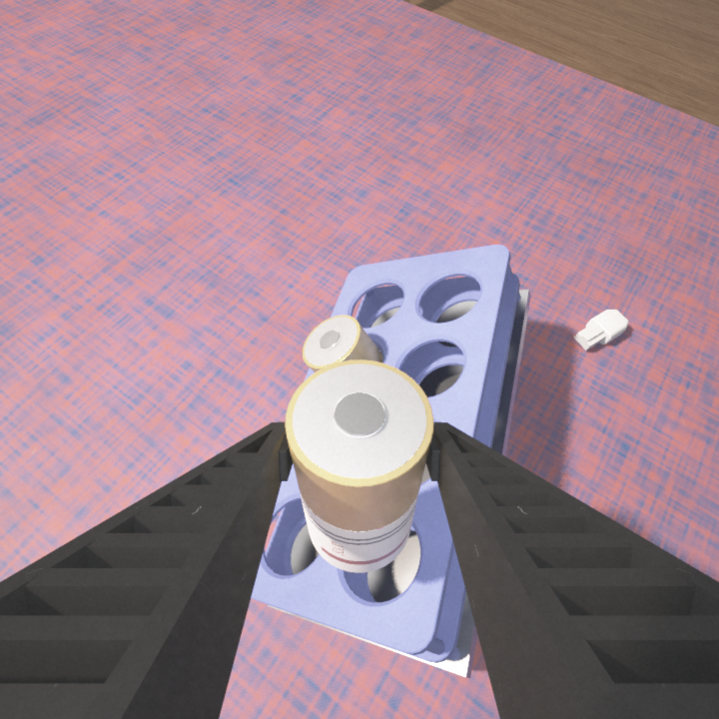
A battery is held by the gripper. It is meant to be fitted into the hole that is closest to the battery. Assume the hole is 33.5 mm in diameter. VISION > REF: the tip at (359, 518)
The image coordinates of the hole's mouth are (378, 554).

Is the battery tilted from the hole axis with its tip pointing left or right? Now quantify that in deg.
28° left
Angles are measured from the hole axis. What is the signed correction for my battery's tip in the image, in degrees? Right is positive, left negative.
28°
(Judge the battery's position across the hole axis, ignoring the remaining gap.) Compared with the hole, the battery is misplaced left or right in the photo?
Right
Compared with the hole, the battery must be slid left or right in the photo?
Left
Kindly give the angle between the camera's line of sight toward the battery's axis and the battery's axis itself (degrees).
21
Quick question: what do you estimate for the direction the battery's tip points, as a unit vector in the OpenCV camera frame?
[0.00, 0.63, 0.77]
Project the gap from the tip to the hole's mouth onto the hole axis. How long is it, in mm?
37.4 mm
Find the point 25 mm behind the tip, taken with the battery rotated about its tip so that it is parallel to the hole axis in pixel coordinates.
(319, 489)
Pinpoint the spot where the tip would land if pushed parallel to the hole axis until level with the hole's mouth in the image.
(405, 552)
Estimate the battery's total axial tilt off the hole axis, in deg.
28
